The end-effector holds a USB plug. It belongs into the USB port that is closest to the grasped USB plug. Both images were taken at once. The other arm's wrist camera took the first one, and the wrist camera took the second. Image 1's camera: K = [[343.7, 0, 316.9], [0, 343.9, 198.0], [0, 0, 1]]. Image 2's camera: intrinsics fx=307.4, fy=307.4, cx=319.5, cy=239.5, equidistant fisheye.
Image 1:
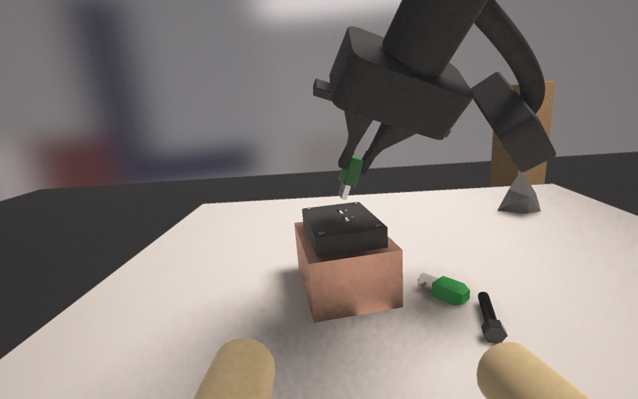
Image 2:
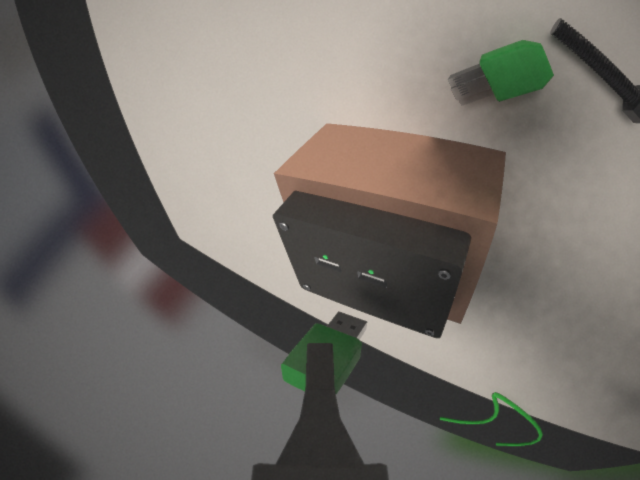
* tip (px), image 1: (342, 197)
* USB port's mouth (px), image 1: (346, 218)
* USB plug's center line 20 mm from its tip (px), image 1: (349, 173)
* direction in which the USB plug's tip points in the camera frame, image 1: [-0.28, 0.93, 0.23]
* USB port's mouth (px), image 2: (372, 279)
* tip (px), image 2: (352, 319)
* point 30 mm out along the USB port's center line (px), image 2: (336, 343)
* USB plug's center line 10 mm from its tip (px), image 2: (340, 336)
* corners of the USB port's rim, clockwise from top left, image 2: (357, 271), (386, 280), (386, 288), (358, 278)
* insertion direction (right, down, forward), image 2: [0.49, -0.69, 0.53]
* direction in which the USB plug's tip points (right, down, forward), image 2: [0.50, -0.42, 0.76]
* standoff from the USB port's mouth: 0.018 m
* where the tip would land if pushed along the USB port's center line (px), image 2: (372, 283)
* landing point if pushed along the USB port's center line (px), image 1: (343, 218)

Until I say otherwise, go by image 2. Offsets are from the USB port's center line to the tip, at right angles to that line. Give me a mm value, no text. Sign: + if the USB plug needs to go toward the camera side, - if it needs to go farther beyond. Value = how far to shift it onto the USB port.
2

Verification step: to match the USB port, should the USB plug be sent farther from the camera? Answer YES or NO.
NO

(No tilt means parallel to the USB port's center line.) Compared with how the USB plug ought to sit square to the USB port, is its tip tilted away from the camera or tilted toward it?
Away from the camera

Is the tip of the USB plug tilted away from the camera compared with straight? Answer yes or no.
yes

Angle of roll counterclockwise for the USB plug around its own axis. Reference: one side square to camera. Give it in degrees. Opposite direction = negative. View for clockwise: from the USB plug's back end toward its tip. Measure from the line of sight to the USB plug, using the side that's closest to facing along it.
+21

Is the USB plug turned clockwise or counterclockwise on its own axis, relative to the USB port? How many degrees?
0°
